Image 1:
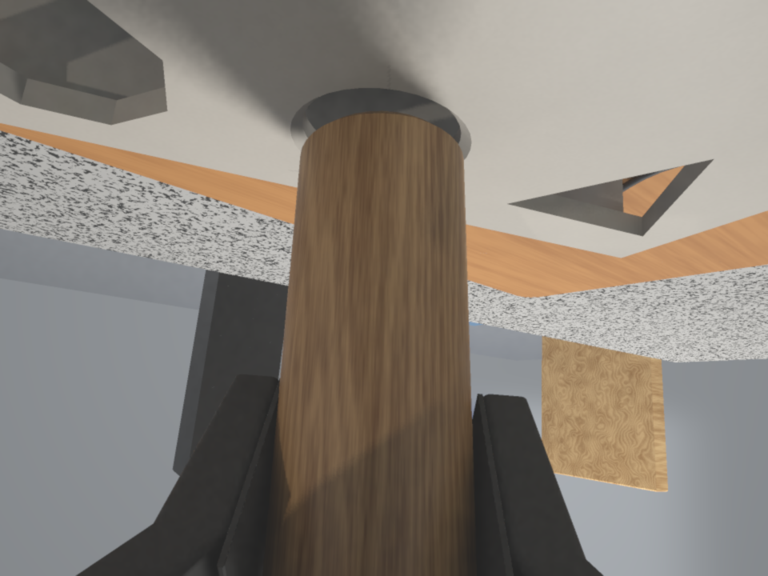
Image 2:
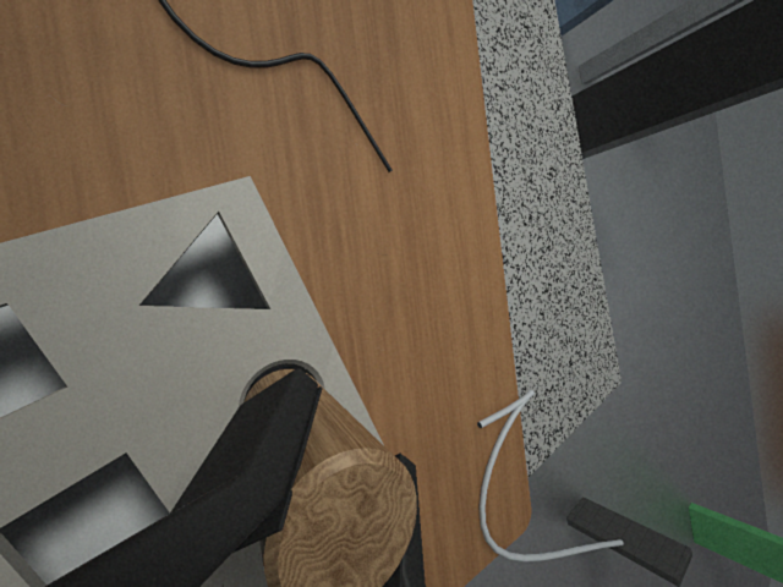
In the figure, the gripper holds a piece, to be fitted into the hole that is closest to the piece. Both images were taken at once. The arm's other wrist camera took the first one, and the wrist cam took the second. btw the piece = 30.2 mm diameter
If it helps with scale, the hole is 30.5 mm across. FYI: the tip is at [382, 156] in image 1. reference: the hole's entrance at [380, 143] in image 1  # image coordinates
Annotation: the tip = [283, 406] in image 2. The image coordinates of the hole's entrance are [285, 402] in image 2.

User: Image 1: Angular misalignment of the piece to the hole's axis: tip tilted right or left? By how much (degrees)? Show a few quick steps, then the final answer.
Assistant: Tip at [382, 156]
50 mm back along its center line: [374, 432]
If it were straight, that would be at [358, 431]
The difference has a component of 15.2 px right
At about 6.23 px/mm, that's 15.2 / 6.23 = 2.4 mm
Its tail end leans asin(2.4 / 50) = 3° that way, so its tip points left
Answer: 3° left
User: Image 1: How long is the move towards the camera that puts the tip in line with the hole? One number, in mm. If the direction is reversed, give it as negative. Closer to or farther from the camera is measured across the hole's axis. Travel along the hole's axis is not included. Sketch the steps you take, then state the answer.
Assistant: Image 1: tip at [382, 156], hole at [380, 143]
Image 2: tip at [283, 406], hole at [285, 402]
Let g be the gap along the axis, d the offset away from image 1's camera, and s the offset to the right in image 1
s ≈ 0.5 mm
In image 1 it looks 2.3 mm out along the axis: 0.87 g + 0.49 d = 2.3
In image 2 it looks 1.4 mm across the axis (down is positive): -1.0 d + 0.03 s = 1.4
Solving: g = 3.4 mm, d = -1.4 mm
Answer: -1.4
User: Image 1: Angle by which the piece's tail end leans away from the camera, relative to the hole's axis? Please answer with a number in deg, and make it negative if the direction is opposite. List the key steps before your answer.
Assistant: If it were straight, the piece would be seen about 62° from end-on
It's seen about 57° from end-on
Its tail end leans 62 - 57 = 5° towards the camera, so its tip points away from the camera
Answer: -5
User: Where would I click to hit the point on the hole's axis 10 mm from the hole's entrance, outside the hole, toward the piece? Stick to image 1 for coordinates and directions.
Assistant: [376, 191]
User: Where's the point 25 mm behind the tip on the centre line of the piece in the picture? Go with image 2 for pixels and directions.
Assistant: [296, 430]
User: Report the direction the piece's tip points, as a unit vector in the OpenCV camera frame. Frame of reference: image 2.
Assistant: [-0.48, 0.01, 0.88]
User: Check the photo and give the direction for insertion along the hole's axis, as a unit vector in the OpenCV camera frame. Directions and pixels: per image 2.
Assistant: [-0.56, 0.04, 0.82]
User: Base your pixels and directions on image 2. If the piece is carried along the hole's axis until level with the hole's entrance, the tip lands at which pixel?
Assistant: [281, 404]
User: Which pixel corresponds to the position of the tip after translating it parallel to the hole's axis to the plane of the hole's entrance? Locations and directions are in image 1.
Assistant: [383, 140]
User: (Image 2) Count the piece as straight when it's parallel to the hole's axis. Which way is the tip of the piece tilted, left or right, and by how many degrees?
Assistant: Right, 6 degrees
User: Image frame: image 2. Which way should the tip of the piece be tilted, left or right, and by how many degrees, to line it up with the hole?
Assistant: Left, 6 degrees
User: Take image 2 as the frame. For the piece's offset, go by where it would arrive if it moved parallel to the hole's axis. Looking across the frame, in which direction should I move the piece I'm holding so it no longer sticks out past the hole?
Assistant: To the right.
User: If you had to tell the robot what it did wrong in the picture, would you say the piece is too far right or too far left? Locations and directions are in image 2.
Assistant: I'd say it's too far left.
